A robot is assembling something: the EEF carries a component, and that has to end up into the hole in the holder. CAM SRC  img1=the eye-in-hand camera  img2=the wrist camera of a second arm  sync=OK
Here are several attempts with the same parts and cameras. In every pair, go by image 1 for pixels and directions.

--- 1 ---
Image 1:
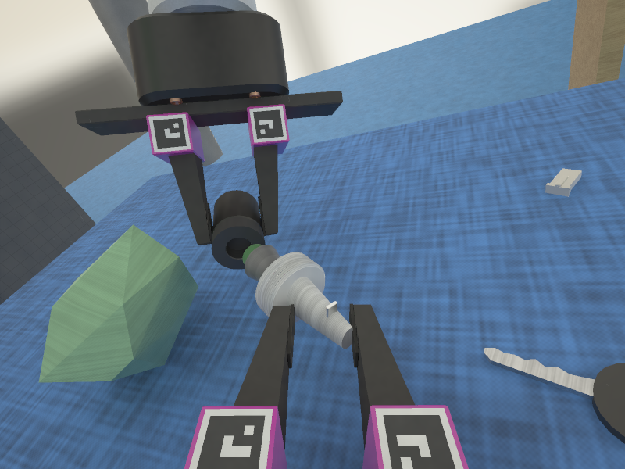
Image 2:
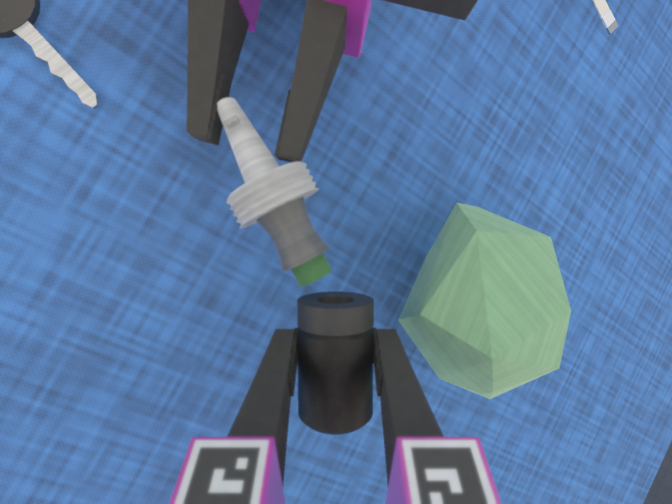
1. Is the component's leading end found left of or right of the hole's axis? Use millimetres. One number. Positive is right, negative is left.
6
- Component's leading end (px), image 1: (253, 254)
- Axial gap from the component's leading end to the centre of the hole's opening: 7 mm

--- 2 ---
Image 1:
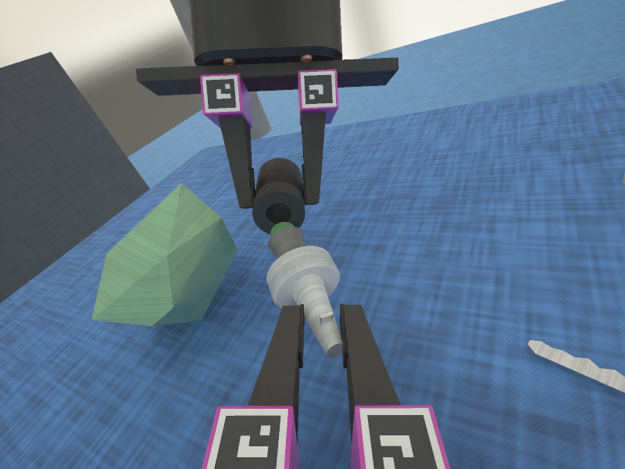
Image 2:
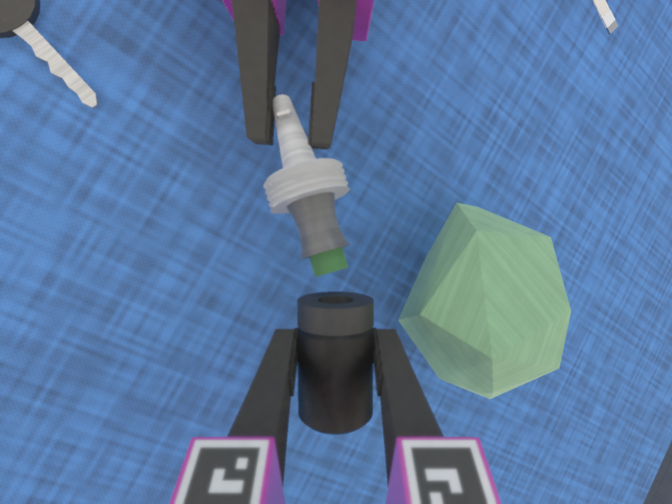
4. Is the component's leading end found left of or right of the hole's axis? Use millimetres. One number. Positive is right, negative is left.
2
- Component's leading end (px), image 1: (282, 231)
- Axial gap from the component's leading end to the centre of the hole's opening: 8 mm
